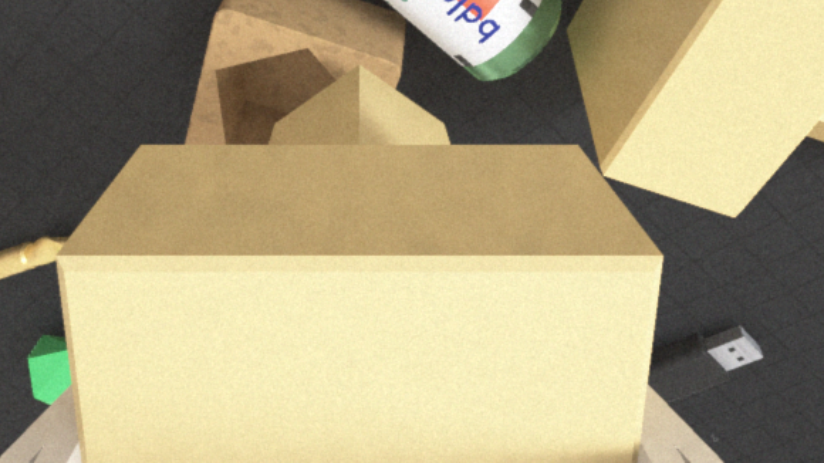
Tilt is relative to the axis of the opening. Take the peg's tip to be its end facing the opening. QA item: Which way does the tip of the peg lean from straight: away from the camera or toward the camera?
The tip leans 19° away from the camera.
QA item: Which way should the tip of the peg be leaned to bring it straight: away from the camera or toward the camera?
The tip should be leaned 19° toward the camera.
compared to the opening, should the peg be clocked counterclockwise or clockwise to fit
clockwise
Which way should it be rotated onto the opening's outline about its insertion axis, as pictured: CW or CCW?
CW
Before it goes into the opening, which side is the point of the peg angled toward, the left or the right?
It's angled toward the left.
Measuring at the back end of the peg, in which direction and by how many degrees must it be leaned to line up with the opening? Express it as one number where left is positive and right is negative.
+2°
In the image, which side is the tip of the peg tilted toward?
Left
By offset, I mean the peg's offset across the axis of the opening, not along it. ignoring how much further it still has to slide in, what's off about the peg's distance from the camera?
it's too close
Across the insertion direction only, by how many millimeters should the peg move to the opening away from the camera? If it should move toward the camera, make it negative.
+7 mm
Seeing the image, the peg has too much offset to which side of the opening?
The right
